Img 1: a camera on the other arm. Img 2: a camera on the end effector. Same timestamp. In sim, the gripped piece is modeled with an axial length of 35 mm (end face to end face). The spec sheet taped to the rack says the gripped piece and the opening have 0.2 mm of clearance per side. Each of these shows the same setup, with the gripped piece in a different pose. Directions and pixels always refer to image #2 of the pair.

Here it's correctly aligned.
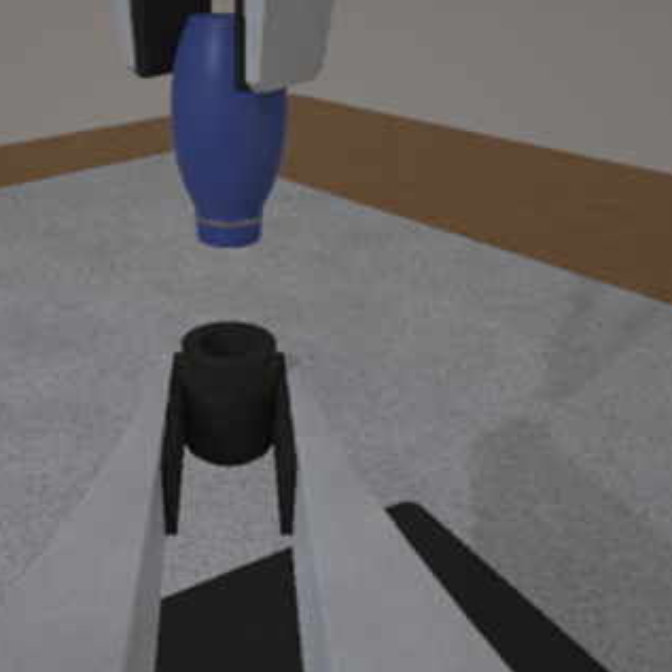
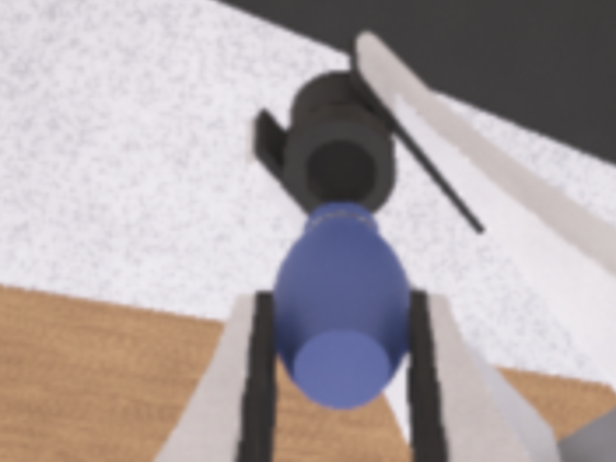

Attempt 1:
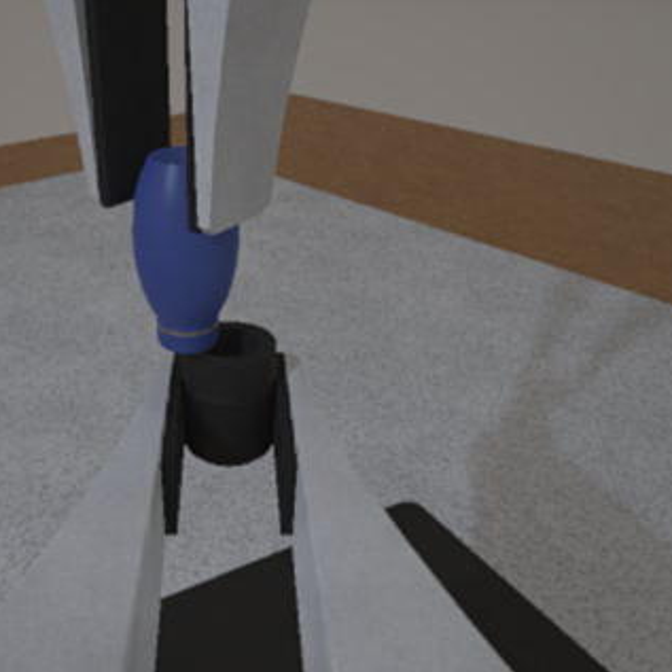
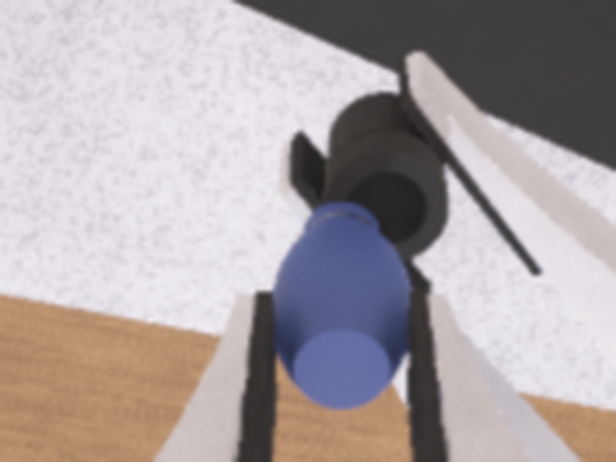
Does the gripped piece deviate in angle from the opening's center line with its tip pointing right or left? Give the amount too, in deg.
1° left

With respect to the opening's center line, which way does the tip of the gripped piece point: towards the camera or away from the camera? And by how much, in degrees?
0°

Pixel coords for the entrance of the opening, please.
(387, 209)

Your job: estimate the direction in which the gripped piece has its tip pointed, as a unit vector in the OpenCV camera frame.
[-0.01, -0.54, 0.84]

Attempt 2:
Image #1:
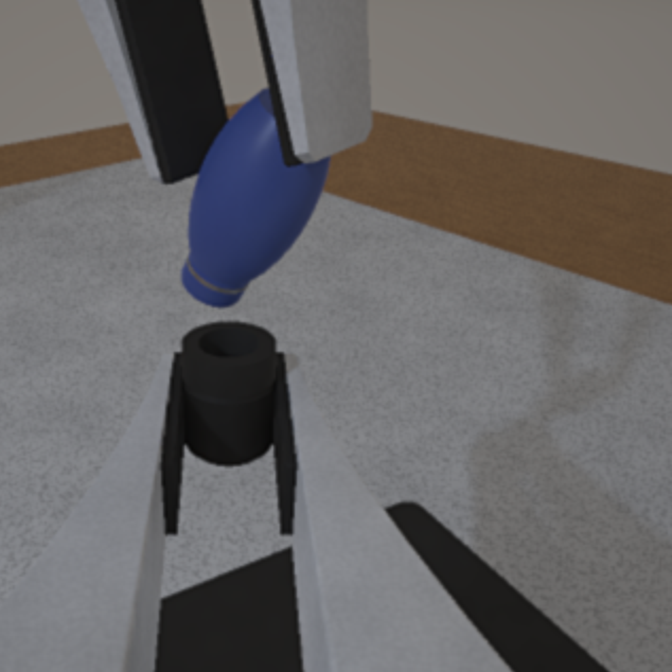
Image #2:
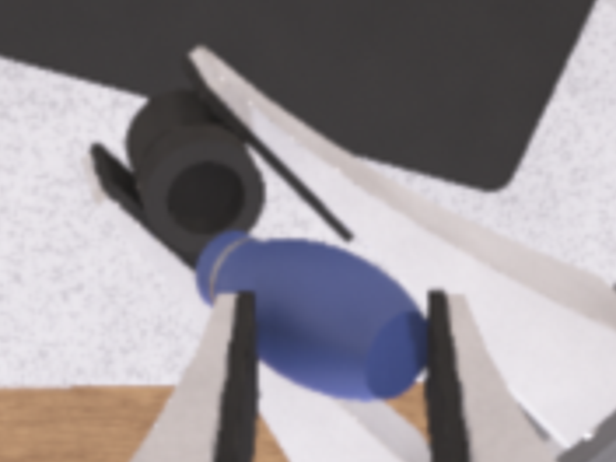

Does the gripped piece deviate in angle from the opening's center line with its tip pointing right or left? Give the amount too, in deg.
26° left

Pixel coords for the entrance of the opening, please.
(206, 198)

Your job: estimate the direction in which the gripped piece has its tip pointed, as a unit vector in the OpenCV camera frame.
[-0.69, -0.34, 0.64]
